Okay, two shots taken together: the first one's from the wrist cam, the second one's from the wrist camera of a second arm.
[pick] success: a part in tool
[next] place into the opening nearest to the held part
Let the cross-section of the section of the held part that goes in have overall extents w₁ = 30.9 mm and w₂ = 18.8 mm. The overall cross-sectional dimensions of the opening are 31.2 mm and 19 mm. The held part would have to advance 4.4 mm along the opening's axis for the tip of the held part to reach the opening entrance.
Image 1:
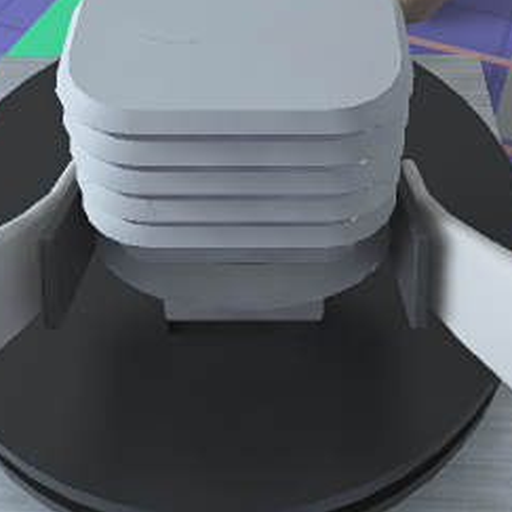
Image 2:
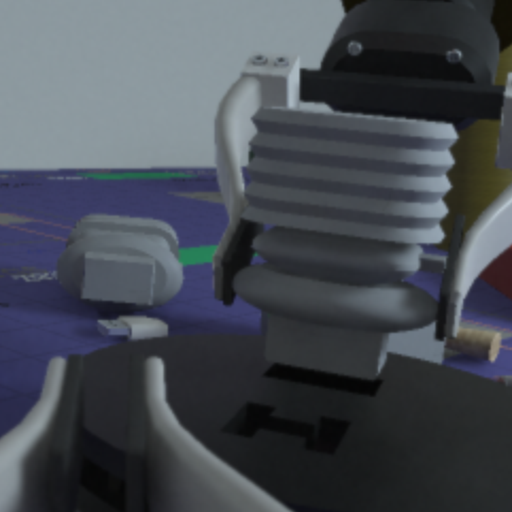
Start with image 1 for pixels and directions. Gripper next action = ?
It's lined up and straight, so guide it straight in.
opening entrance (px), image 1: (245, 293)
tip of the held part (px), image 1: (245, 282)
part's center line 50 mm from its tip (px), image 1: (239, 113)
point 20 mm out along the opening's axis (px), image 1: (243, 236)
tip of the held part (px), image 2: (325, 363)
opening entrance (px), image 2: (323, 378)
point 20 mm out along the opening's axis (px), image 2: (332, 308)
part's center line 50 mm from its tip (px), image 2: (347, 185)
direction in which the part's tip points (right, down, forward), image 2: [-0.09, 0.98, 0.16]
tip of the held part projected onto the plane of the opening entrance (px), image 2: (323, 378)
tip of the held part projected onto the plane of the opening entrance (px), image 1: (245, 293)
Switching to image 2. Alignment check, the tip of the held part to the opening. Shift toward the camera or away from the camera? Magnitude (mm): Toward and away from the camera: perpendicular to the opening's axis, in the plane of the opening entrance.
0.0 mm
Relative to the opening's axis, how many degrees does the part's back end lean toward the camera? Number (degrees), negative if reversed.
0
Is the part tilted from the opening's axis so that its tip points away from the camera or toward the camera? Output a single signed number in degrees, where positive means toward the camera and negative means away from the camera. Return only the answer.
0
